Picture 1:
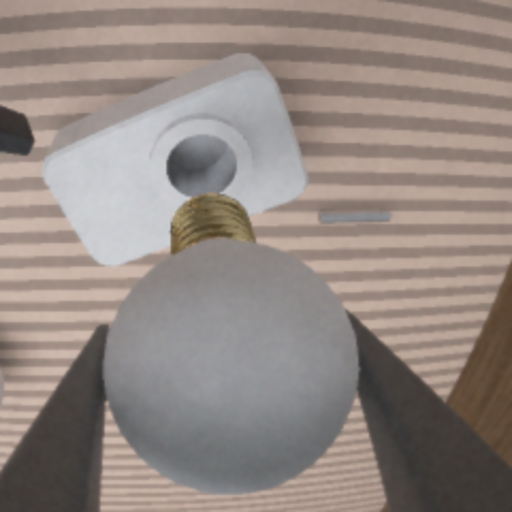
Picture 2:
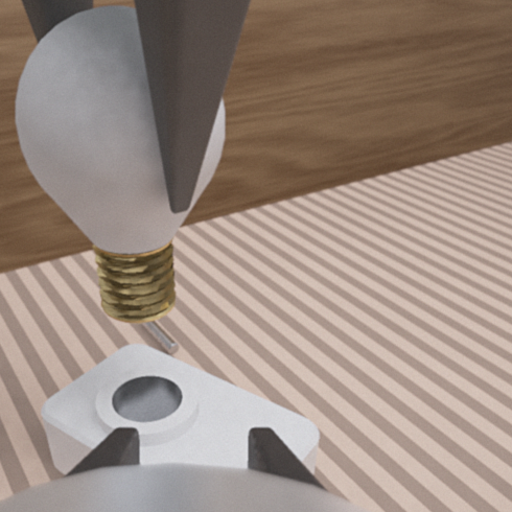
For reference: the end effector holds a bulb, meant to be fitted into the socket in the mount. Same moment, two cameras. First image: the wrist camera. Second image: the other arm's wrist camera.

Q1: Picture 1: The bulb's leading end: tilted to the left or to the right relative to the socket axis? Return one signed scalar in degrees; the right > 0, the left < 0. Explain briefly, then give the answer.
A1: Leading end at (210, 227)
50 mm back along its center line: (227, 338)
If it were straight, that would be at (230, 338)
The difference has a component of 3.4 px to the left
At about 4.18 px/mm, that's 3.4 / 4.18 = 0.8 mm
Its tail end leans asin(0.8 / 50) = 1° that way, so its leading end points to the right
Answer: +1
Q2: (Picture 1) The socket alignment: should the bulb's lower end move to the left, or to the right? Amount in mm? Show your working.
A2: Leading end at (210, 227), socket at (201, 167)
Gap along the axis ≈ 43.4 mm
Pushed straight in, it lands at (198, 167)
Its miss has a component of 2.9 px to the left
Scale that way ≈ 2.59 px/mm
Offset = 2.9 / 2.59 = 1.1 mm
Answer: 1.1 mm right
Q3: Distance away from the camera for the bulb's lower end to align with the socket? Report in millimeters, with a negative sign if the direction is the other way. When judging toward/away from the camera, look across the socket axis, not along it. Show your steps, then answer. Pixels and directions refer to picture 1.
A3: Picture 1: leading end at (210, 227), socket at (201, 167)
Picture 2: leading end at (139, 303), socket at (147, 397)
Let g be the gap along the axis, d the offset away from picture 1's camera, and s the offset to the right in picture 1
s ≈ -1.1 mm
In picture 1 it looks 18.9 mm out along the axis: 0.44 g + 0.9 d + 0.01 s = 18.9
In picture 2 it looks 32.2 mm out along the axis: 0.76 g + 0.36 d + 0.54 s = 32.2
Solving: g = 43.2 mm, d = -0.1 mm
Answer: +0.1
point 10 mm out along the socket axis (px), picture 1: (204, 179)
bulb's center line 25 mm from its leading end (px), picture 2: (133, 237)
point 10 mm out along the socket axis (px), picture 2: (145, 377)
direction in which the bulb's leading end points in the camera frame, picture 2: [0.01, 0.79, 0.61]
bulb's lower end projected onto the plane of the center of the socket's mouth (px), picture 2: (148, 399)
